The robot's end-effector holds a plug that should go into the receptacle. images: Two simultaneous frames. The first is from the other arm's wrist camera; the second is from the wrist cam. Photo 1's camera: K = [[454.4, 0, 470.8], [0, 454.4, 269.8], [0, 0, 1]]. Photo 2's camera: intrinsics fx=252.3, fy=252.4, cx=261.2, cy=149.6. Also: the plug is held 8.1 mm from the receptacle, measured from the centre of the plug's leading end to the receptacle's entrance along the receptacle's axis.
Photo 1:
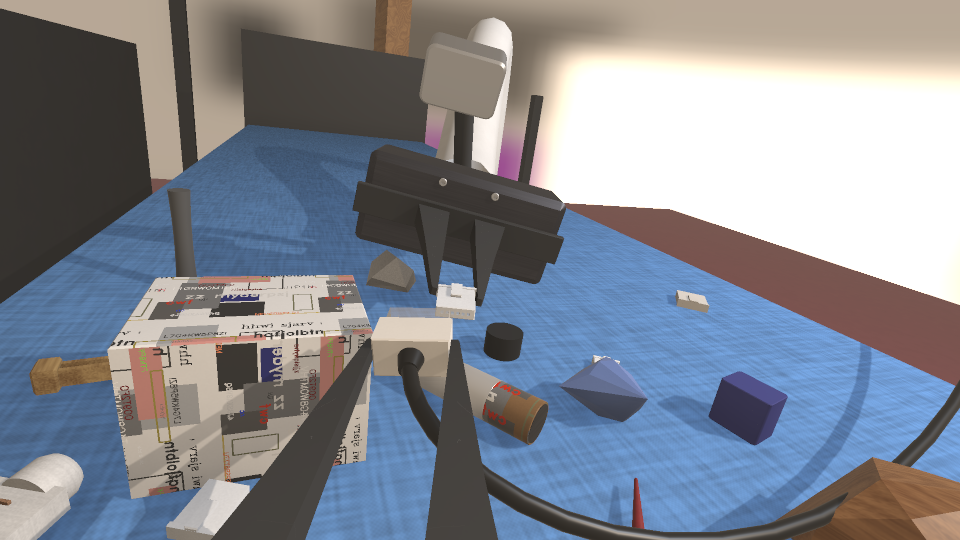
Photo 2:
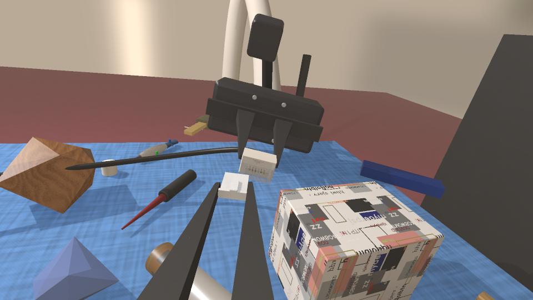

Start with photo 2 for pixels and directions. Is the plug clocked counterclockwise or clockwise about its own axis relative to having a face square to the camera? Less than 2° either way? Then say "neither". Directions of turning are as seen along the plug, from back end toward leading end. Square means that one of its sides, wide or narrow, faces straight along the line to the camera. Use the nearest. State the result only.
counterclockwise
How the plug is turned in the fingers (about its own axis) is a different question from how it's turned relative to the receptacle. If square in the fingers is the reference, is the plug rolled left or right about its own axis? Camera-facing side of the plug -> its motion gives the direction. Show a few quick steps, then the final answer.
Across its leading end, its midline runs from (225, 174) to (248, 177)
Square in the fingers, that would run from (225, 176) to (248, 176)
So it's rolled about 9° right
So: right
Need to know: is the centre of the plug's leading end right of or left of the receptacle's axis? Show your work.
Leading end at (236, 176), receptacle at (256, 173)
Gap along the axis ≈ 8.1 mm
Pushed straight in, it lands at (238, 170)
Its miss has a component of 18.1 px left
Scale that way ≈ 1.51 px/mm
Offset = 18.1 / 1.51 = 12.0 mm
So: left
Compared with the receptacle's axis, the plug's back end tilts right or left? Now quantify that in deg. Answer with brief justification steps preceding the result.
Leading end at (236, 176)
20 mm back along its center line: (232, 194)
If it were straight, that would be at (231, 192)
The difference has a component of 1.2 px right
At about 1.79 px/mm, that's 1.2 / 1.79 = 0.7 mm
Its back end leans asin(0.7 / 20) = 2° that way, so its leading end points left
So: 2° right
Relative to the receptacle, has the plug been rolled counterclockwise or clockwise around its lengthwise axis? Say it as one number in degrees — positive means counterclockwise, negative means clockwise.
6
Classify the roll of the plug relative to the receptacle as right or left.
left
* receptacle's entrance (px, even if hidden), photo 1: (420, 321)
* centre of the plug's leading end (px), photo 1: (455, 313)
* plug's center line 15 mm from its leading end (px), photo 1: (455, 297)
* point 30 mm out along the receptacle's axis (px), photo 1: (429, 286)
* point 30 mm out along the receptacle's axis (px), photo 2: (252, 198)
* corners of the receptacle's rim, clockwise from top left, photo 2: (245, 167), (268, 173), (266, 179), (244, 174)
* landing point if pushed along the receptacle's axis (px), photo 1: (453, 323)
